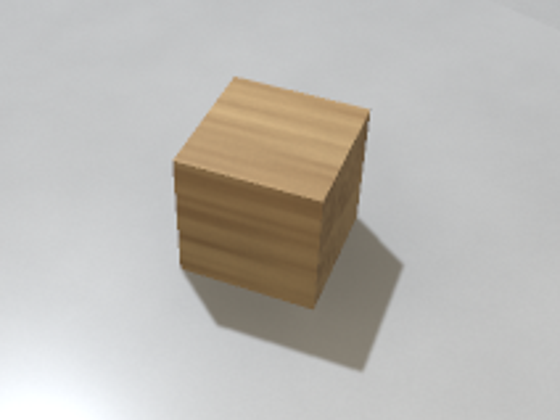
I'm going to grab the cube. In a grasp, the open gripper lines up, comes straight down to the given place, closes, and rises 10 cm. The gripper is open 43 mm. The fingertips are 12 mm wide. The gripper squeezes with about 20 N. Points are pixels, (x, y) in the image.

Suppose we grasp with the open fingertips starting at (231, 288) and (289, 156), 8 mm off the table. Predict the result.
It's held firmly, and lifts cleanly.
